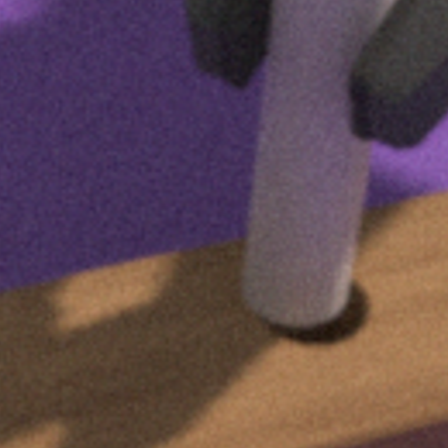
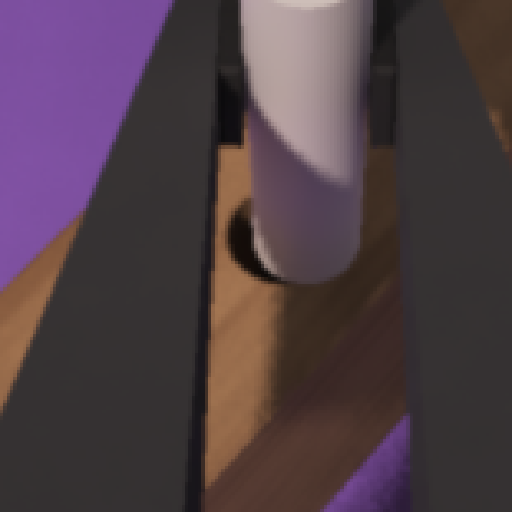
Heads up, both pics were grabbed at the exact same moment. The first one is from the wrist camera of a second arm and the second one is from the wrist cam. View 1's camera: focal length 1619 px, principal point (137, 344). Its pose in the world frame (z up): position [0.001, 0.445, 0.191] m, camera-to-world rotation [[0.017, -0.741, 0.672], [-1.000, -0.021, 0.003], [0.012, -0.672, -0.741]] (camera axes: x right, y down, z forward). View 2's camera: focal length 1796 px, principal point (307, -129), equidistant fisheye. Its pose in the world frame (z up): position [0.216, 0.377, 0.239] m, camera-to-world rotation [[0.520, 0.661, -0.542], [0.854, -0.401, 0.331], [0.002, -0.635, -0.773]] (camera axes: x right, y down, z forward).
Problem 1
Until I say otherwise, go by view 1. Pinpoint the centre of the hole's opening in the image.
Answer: (313, 303)
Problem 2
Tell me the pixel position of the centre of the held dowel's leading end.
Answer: (294, 288)
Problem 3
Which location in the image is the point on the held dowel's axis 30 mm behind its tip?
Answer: (324, 80)
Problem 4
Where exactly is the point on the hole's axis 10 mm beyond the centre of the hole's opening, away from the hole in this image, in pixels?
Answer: (321, 242)
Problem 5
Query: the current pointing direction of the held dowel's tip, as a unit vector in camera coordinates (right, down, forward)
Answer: [-0.03, 0.69, 0.72]
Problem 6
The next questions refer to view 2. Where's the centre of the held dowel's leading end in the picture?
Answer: (307, 236)
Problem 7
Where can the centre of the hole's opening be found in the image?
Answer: (282, 232)
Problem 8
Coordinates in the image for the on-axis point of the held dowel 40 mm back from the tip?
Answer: (307, 56)
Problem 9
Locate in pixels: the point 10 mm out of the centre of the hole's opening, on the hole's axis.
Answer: (281, 190)
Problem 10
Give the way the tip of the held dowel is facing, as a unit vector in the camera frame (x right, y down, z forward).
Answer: [0.00, 0.60, 0.80]
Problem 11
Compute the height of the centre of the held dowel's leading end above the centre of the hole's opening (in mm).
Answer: 0 mm
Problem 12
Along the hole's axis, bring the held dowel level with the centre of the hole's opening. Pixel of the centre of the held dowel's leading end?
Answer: (307, 237)
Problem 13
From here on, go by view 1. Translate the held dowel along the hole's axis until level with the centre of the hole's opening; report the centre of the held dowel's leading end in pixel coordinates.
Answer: (293, 290)
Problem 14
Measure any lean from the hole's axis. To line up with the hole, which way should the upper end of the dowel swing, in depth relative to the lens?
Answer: Toward the lens
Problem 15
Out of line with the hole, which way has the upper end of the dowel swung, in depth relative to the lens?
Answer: Away from the lens
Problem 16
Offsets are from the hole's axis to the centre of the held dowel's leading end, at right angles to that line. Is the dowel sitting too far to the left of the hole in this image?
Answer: Yes
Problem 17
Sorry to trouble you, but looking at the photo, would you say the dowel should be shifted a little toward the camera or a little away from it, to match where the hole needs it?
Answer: toward
